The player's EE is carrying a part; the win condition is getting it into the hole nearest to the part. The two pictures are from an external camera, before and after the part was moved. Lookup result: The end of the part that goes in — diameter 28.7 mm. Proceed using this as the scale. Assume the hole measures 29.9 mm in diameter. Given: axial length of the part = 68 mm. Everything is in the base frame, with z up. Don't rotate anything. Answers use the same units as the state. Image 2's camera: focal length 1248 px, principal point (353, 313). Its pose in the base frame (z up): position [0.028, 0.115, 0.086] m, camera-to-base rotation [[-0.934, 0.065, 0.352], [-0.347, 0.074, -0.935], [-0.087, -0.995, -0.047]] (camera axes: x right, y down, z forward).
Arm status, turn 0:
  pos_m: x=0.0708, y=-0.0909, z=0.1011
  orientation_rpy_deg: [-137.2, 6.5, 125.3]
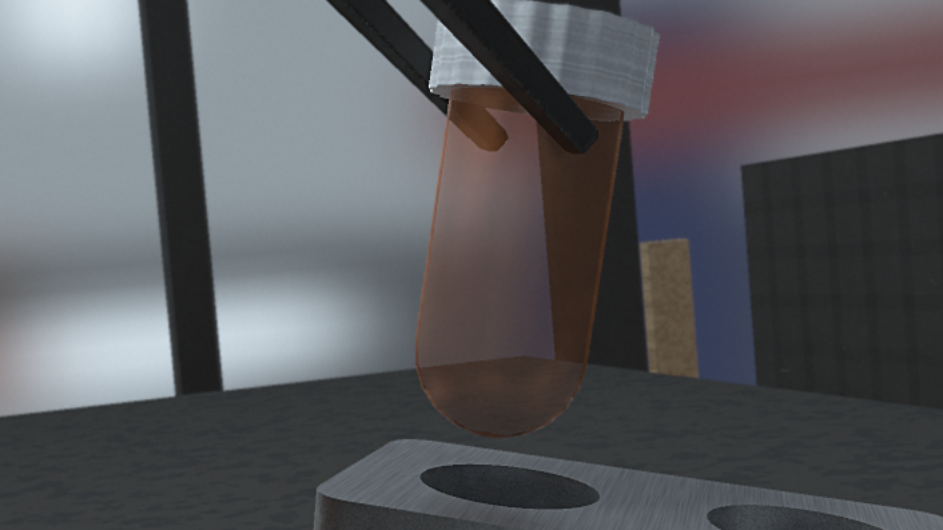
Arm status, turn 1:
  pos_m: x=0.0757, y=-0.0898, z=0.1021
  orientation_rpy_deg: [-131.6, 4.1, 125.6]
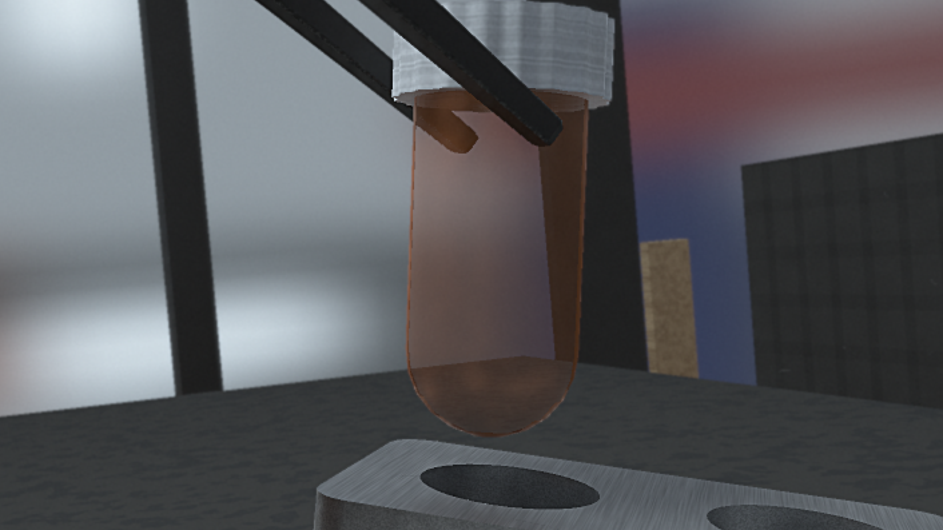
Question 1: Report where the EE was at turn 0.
x=0.0708, y=-0.0909, z=0.1011
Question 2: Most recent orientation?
[-131.6, 4.1, 125.6]
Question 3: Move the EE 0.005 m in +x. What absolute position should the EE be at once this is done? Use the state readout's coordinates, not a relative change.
x=0.0807, y=-0.0898, z=0.1021
